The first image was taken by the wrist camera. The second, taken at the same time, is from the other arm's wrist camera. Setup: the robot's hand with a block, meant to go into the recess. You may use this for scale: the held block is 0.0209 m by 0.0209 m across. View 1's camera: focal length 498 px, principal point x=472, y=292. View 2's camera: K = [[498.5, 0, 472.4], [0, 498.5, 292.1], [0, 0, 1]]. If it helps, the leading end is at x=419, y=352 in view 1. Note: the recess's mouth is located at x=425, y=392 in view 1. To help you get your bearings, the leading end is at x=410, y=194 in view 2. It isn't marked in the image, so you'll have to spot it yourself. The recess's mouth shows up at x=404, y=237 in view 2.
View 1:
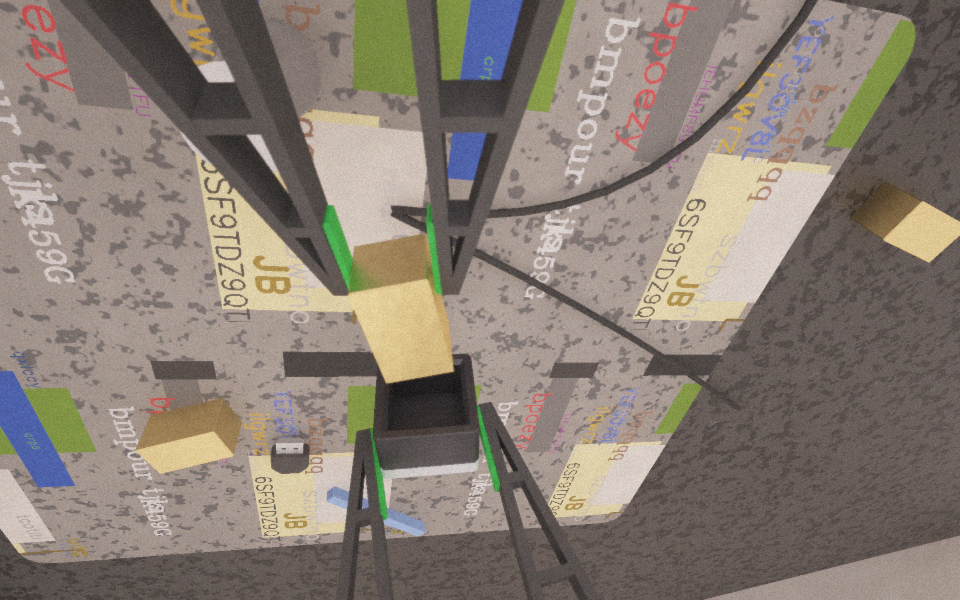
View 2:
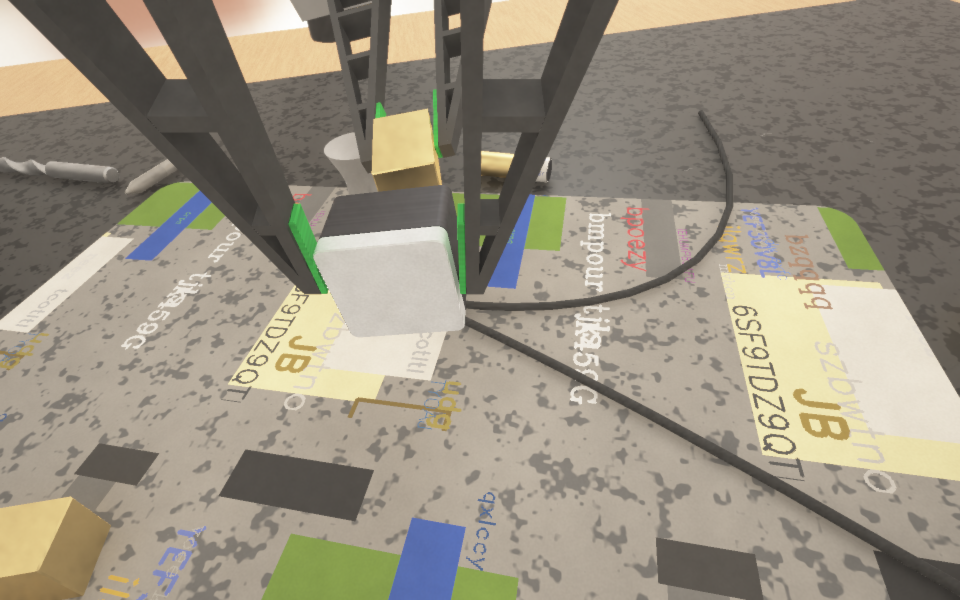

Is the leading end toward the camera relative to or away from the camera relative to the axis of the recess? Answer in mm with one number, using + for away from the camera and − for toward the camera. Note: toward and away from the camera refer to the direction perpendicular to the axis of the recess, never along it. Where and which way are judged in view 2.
-1
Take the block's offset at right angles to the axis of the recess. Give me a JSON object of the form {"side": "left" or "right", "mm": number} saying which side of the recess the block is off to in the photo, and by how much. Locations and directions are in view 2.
{"side": "left", "mm": 1}
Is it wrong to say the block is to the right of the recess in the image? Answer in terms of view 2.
Yes
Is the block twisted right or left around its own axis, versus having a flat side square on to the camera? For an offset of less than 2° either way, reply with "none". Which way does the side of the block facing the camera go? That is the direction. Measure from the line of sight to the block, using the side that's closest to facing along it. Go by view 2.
Left
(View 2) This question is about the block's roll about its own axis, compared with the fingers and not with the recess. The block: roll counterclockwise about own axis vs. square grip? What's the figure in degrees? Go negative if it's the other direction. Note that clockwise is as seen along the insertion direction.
6
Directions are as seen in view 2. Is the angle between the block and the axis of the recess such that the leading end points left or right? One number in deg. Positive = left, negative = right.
-9
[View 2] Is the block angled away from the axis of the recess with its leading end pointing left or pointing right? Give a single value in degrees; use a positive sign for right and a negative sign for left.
9
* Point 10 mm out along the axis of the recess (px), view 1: x=423, y=374
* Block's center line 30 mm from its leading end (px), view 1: x=396, y=283
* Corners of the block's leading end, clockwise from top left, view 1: x=389, y=335, x=447, y=324, x=452, y=371, x=388, y=382
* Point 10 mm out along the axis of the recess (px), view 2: x=408, y=217
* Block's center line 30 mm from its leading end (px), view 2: x=407, y=148
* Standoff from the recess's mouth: 22 mm
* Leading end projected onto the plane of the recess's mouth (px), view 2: x=402, y=235
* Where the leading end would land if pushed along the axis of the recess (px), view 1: x=423, y=394
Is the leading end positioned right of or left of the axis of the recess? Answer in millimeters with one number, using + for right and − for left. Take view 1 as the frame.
-1
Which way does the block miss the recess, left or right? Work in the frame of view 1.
left
